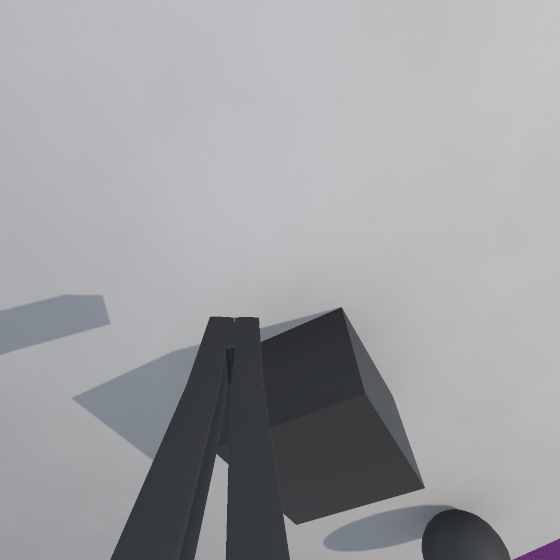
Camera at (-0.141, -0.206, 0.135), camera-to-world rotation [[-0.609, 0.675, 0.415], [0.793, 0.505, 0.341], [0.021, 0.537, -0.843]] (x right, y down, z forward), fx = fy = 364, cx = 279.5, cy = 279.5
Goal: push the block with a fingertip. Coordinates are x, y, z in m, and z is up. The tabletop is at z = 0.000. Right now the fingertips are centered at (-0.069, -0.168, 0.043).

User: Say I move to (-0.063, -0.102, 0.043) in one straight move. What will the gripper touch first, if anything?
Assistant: The block

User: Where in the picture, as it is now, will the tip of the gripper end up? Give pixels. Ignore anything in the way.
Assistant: (363, 419)

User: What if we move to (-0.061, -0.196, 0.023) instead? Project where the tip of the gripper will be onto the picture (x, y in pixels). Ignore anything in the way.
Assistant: (163, 276)

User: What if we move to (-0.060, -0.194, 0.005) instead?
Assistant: (177, 257)
